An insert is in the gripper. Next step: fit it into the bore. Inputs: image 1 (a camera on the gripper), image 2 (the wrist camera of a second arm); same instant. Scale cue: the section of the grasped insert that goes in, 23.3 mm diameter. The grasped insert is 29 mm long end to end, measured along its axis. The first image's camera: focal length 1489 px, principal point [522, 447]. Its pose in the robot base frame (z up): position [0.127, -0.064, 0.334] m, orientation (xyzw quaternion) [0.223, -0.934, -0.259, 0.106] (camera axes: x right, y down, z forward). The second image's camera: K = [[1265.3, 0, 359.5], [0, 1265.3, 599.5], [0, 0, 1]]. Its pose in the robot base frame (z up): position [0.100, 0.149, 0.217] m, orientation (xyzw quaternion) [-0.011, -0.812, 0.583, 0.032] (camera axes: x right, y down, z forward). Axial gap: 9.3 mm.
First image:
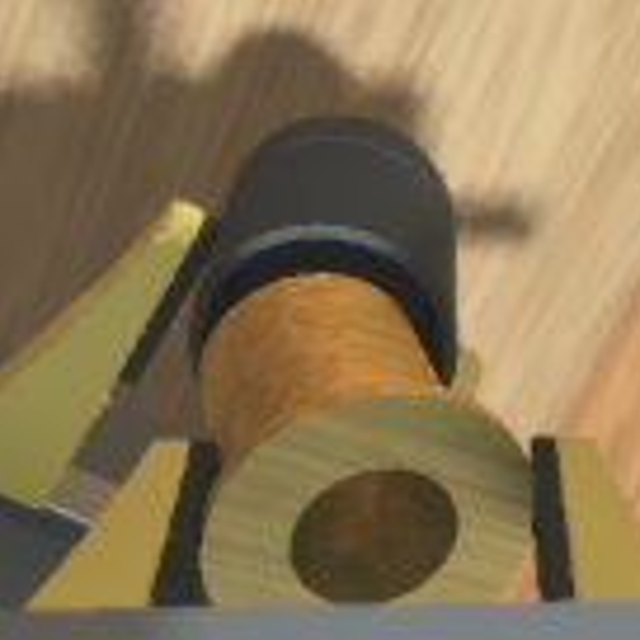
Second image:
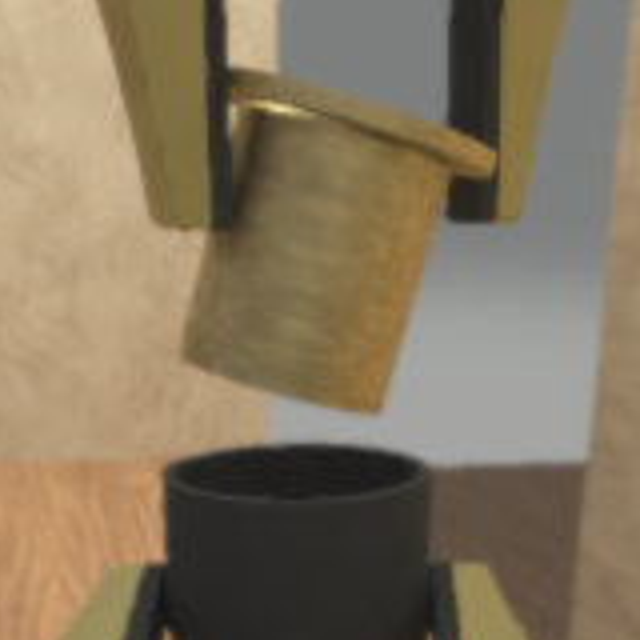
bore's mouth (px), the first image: [324, 349]
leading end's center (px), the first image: [310, 371]
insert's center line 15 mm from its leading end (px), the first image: [341, 451]
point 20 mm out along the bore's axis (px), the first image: [311, 441]
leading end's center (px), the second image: [280, 383]
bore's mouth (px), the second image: [297, 469]
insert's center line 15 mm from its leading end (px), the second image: [317, 247]
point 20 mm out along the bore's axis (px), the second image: [294, 285]
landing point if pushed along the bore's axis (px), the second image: [282, 466]
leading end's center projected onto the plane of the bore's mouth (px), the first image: [316, 331]
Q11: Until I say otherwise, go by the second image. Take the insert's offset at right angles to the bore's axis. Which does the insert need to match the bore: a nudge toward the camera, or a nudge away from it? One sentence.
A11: It needs a nudge toward the camera.
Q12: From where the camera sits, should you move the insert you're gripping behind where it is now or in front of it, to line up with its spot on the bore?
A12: In front
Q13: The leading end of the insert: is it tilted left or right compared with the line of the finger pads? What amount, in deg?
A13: 16° left
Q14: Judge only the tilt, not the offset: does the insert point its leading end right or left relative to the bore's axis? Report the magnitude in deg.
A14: 16° left
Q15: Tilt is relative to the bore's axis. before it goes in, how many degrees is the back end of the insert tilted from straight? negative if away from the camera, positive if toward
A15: -3°
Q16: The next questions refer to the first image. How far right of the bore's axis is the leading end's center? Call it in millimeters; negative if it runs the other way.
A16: -1.1
